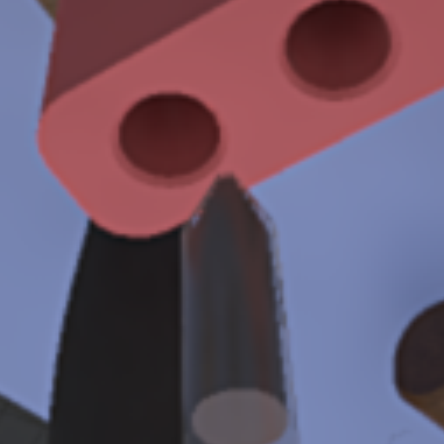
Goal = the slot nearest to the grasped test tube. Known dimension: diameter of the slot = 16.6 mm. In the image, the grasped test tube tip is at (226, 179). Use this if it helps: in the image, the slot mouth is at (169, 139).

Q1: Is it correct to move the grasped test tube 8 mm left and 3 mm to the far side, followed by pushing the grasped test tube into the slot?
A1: Not yet. Swing the grasped test tube's tail end 5° to the near side, pivoting on its tip. Then make that move, and guide it straight in.
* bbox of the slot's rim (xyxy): [118, 96, 220, 181]
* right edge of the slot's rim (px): (220, 137)
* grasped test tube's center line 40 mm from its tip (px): (239, 406)
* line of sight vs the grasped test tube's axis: 41°
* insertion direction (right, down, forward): [0.00, -0.46, 0.89]
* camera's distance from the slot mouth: 18.6 cm
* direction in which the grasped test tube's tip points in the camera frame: [0.02, -0.53, 0.85]
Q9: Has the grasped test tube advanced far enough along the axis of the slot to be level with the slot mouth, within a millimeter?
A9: no
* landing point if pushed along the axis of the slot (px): (220, 119)
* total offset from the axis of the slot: 9 mm
